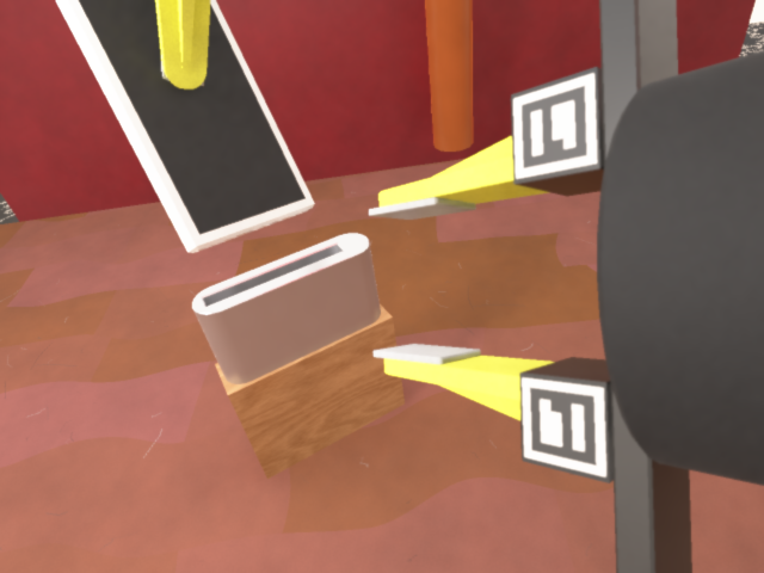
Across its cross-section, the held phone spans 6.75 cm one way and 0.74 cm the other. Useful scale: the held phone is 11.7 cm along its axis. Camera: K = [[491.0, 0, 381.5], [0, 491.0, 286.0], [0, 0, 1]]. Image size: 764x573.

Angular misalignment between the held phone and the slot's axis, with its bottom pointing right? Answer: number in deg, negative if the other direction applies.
9.2

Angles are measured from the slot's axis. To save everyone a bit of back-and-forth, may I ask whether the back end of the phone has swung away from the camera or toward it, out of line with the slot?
Away

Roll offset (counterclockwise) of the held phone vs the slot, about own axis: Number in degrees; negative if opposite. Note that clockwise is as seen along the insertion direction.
28.9

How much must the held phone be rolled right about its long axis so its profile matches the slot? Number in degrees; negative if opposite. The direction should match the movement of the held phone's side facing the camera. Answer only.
-28.9

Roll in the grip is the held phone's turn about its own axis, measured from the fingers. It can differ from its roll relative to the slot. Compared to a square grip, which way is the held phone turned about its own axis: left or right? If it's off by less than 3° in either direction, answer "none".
right

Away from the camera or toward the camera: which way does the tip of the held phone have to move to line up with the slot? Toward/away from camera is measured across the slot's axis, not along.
toward

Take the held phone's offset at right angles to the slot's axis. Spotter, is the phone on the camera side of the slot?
No

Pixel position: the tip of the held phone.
(259, 228)

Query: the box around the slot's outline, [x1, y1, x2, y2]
[202, 243, 343, 306]

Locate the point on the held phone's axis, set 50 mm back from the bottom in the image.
(206, 123)

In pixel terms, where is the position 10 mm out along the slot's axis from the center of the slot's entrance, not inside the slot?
(270, 255)

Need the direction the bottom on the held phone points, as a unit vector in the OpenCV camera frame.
[0.43, 0.90, 0.11]

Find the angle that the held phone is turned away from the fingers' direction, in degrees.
45.2°

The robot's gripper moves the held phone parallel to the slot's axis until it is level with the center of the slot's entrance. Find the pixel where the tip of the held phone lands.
(272, 271)

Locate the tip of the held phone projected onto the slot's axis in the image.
(262, 229)
